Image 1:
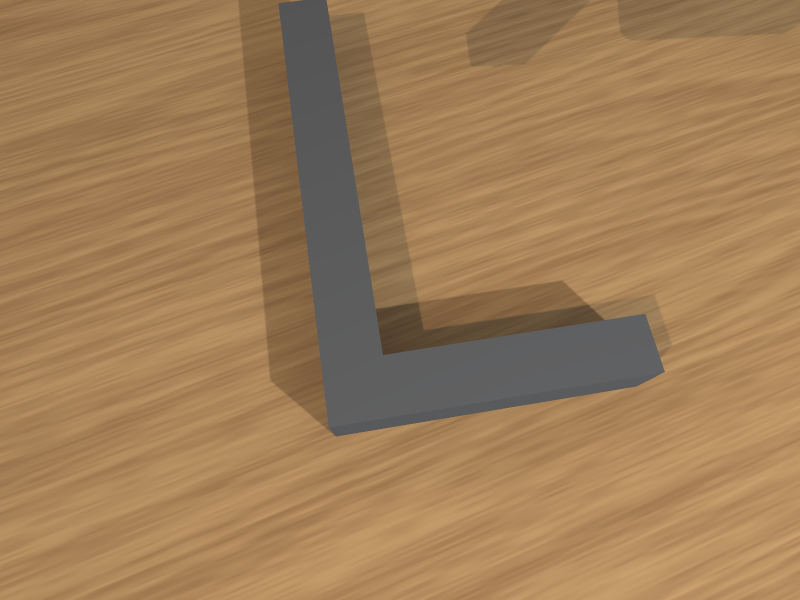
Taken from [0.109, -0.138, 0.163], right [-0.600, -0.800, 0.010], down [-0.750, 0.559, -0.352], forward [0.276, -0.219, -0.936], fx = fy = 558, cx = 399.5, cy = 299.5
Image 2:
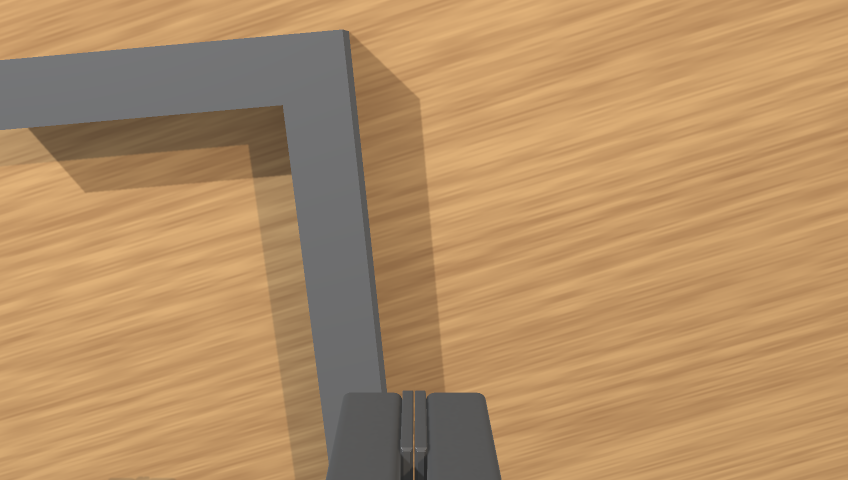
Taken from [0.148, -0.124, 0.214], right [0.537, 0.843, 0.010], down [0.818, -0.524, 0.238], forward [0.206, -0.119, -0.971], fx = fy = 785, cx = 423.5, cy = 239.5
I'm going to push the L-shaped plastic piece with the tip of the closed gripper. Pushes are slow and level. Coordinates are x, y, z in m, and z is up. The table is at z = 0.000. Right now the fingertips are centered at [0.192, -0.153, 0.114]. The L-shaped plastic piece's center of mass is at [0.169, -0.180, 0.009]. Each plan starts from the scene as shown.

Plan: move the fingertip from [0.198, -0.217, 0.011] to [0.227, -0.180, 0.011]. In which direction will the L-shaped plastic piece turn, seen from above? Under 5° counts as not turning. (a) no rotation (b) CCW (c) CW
b

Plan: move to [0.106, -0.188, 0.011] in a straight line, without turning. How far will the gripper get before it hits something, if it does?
About 0.130 m

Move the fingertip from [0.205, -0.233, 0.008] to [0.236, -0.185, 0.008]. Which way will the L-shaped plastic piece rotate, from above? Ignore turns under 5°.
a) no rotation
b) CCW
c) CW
b

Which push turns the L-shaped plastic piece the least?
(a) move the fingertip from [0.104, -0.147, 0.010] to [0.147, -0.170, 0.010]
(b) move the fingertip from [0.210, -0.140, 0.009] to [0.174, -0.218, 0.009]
(a)

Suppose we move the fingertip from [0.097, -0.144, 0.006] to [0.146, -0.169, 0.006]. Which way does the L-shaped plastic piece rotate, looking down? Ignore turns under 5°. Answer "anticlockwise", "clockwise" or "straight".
straight

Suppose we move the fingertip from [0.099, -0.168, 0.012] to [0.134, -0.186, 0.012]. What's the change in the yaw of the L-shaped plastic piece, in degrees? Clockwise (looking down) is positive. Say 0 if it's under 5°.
-6

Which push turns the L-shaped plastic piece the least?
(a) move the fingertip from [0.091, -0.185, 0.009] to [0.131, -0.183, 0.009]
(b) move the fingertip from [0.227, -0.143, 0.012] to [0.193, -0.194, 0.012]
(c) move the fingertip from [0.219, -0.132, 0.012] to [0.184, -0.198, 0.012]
(a)

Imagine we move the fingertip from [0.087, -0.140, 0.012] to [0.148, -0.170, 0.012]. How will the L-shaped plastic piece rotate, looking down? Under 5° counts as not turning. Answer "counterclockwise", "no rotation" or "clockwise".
no rotation
